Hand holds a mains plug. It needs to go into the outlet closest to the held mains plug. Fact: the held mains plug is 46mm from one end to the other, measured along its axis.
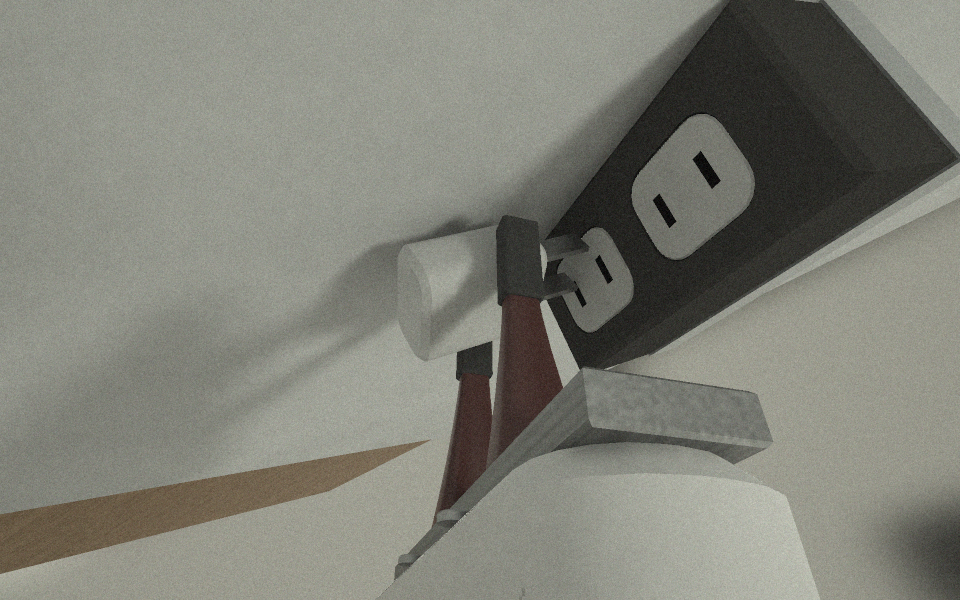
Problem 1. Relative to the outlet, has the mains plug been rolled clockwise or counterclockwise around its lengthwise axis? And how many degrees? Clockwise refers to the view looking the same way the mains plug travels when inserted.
Counterclockwise, 23°
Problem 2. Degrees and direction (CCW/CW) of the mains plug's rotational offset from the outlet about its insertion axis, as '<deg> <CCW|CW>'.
23 CCW
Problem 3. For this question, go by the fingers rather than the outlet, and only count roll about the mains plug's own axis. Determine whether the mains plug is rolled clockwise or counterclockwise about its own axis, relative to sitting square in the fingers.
Counterclockwise
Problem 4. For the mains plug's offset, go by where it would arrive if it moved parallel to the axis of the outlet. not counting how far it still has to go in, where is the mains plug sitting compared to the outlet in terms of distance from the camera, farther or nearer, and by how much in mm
farther, 2.5 mm
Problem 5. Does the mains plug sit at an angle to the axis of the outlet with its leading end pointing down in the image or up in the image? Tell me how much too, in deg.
Up, 3°
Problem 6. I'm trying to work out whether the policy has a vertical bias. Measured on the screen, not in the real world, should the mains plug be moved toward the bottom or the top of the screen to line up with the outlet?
Bottom
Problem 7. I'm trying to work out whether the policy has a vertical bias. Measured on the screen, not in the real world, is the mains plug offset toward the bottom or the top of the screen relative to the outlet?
Top
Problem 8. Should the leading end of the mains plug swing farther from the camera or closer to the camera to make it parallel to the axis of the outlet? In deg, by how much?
Farther, 3°
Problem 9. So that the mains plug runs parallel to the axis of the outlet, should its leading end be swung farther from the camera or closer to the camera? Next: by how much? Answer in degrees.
Farther, 3°
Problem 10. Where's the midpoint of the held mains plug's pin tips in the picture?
(576, 262)
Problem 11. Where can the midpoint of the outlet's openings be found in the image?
(590, 282)
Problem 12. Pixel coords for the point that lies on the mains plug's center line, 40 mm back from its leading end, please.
(434, 299)
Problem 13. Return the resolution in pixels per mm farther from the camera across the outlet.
2.5
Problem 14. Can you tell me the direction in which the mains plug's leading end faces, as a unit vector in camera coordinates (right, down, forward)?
[0.88, -0.24, 0.42]
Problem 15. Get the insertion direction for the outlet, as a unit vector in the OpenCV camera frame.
[0.87, -0.19, 0.46]
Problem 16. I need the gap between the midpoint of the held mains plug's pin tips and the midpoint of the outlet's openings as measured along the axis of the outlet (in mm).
1.0 mm
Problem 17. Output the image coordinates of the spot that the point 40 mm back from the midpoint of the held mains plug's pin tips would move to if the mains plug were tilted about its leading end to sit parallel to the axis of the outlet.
(435, 291)
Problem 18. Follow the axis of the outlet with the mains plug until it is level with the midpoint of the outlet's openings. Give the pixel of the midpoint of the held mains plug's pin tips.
(579, 261)
